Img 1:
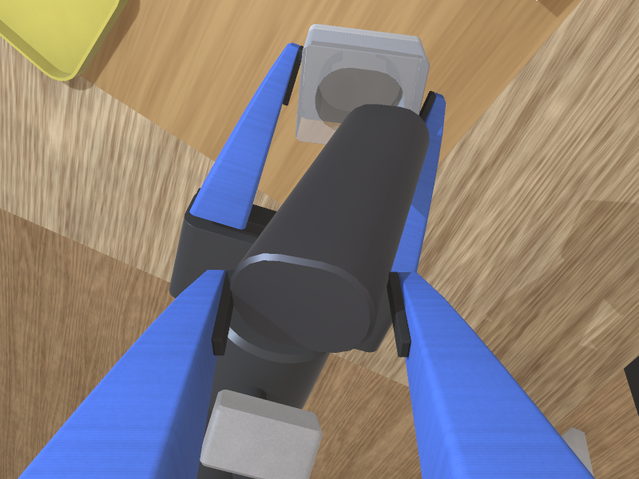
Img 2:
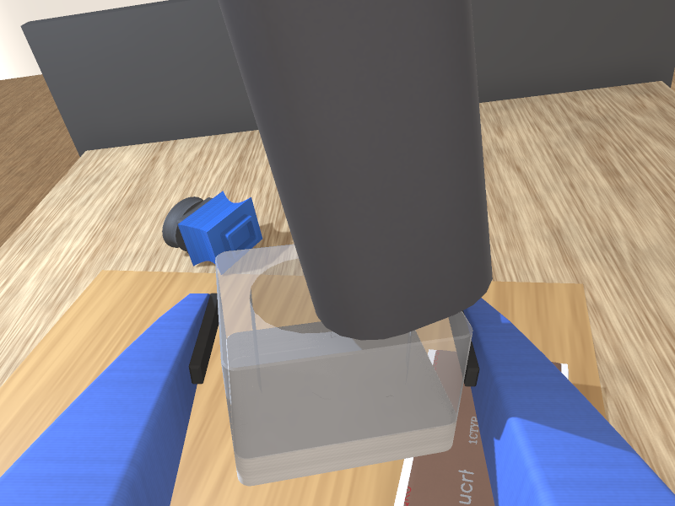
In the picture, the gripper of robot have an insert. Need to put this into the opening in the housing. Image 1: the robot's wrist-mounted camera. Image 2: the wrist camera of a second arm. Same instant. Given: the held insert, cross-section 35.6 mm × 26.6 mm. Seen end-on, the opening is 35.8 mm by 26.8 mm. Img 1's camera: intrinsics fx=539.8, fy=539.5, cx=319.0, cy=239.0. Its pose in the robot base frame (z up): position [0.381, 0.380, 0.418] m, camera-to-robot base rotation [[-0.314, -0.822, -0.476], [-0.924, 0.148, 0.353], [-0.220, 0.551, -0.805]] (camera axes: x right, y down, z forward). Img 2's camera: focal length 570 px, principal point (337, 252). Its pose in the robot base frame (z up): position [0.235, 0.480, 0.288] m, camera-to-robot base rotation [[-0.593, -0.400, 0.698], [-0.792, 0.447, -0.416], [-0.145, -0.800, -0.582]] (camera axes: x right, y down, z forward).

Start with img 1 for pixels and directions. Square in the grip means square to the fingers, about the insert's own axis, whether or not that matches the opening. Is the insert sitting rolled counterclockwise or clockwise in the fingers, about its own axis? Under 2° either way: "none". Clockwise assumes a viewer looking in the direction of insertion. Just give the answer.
none
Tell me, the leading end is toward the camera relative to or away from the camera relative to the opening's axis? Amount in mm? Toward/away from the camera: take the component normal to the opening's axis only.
12.7 mm away
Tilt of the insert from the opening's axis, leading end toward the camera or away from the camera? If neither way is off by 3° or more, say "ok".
away
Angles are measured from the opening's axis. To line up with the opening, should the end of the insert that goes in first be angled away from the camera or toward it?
toward
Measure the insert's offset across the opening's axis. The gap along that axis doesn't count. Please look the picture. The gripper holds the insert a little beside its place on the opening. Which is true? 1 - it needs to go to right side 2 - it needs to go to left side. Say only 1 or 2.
2
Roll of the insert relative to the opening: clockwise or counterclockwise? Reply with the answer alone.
counterclockwise
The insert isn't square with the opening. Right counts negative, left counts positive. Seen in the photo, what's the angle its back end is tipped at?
12°
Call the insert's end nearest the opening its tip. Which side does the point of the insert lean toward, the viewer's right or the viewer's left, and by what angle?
The viewer's right, 12°
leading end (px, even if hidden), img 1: (384, 136)
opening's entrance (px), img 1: (359, 102)
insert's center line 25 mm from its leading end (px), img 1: (372, 161)
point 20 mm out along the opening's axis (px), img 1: (359, 121)
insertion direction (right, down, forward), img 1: [0.06, -0.56, 0.82]
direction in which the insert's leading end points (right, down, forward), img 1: [0.28, -0.51, 0.82]
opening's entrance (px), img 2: (333, 289)
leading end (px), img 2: (402, 288)
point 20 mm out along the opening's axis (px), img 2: (333, 207)
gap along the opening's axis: 6.2 mm
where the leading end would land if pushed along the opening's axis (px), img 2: (400, 312)
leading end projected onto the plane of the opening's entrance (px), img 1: (384, 130)
